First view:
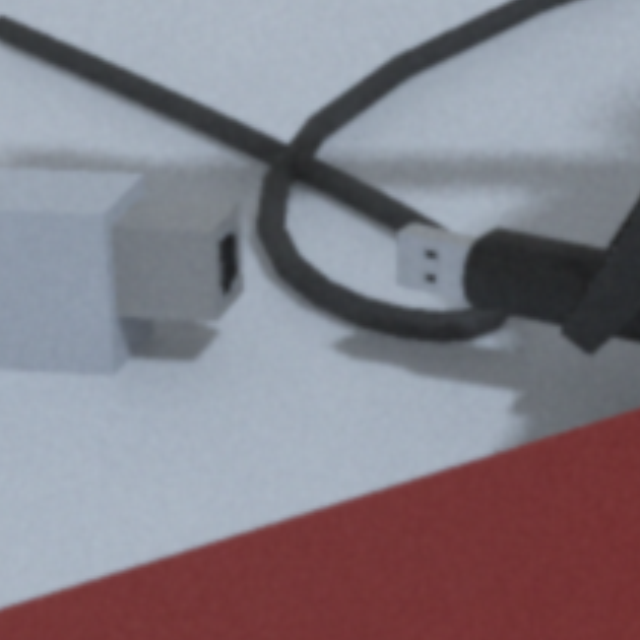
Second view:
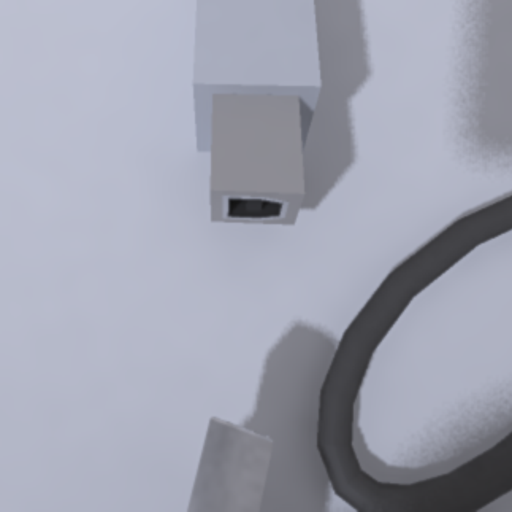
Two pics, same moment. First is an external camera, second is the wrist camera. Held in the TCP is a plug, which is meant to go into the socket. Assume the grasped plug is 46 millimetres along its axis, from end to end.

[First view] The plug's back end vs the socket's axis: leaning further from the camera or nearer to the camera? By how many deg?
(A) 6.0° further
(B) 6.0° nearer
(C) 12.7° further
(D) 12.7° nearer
D
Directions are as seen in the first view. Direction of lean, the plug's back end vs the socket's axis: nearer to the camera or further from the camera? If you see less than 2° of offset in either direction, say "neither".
Nearer
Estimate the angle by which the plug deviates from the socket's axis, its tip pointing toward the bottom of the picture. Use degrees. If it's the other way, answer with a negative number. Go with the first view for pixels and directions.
-8.2
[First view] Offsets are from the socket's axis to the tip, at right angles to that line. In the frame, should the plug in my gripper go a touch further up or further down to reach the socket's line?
down
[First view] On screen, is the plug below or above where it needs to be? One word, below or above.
above
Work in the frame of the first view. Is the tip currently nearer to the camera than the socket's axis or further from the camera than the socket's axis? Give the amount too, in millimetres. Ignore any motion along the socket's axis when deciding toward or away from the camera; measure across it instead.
Nearer, 3.2 mm
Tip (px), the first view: [408, 251]
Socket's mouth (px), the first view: [228, 261]
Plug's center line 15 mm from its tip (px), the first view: [502, 270]
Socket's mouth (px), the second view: [254, 208]
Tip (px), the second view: [241, 427]
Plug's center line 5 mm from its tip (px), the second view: [230, 476]
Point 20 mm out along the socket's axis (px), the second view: [256, 362]
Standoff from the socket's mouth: 27.3 mm
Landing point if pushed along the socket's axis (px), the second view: [240, 199]
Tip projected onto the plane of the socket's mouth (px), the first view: [222, 243]
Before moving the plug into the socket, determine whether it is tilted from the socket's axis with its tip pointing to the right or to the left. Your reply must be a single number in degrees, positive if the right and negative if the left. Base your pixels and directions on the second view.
14.8
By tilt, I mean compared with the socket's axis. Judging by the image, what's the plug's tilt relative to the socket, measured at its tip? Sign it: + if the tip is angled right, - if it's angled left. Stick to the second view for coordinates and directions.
14.8°
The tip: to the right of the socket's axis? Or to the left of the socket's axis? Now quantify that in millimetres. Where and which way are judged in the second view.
Left, 2.0 mm
